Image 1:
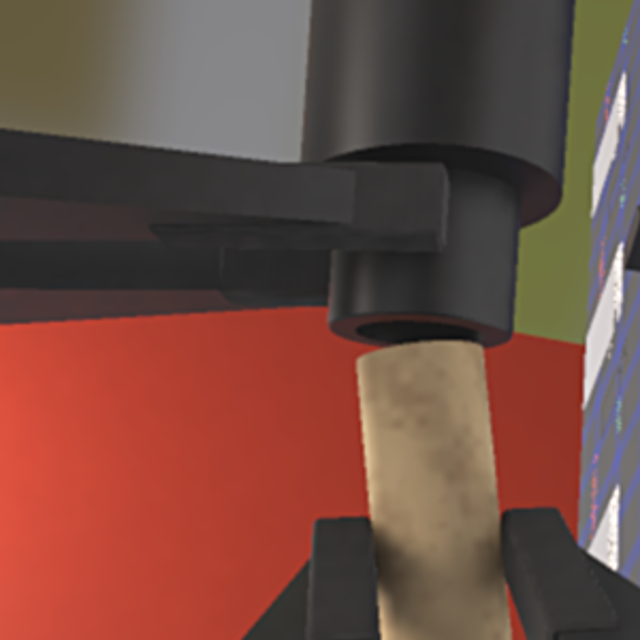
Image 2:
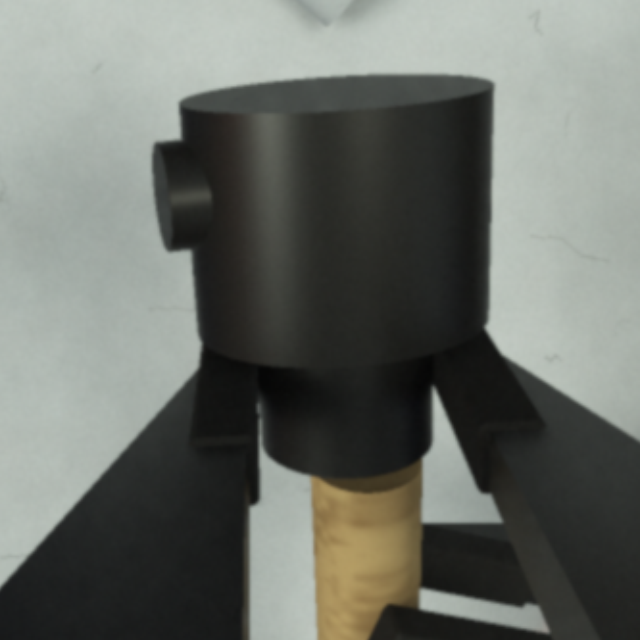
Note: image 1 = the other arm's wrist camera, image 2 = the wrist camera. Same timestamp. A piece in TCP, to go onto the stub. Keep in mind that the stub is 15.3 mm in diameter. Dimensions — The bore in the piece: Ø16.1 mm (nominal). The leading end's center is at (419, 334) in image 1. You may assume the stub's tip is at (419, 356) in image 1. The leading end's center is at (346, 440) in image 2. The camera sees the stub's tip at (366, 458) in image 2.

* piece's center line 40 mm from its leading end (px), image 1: (440, 18)
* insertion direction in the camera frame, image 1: [0.09, 0.99, -0.07]
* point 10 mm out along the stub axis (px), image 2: (365, 396)
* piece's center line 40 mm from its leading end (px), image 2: (337, 143)
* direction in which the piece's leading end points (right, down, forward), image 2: [0.06, 0.94, 0.33]
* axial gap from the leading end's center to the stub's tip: 3.2 mm
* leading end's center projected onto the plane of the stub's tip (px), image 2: (347, 459)
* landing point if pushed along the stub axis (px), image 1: (421, 359)
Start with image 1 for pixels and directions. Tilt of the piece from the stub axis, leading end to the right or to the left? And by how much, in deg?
left, 9°
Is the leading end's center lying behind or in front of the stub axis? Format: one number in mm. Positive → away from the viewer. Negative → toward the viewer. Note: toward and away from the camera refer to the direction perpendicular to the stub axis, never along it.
2.6
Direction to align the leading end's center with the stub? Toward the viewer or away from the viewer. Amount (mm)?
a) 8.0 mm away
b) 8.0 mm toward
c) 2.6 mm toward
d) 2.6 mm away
c
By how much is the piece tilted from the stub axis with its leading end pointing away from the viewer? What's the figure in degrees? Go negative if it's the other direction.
1
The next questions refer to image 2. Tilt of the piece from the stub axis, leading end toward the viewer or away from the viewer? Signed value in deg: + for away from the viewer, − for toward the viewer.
-9
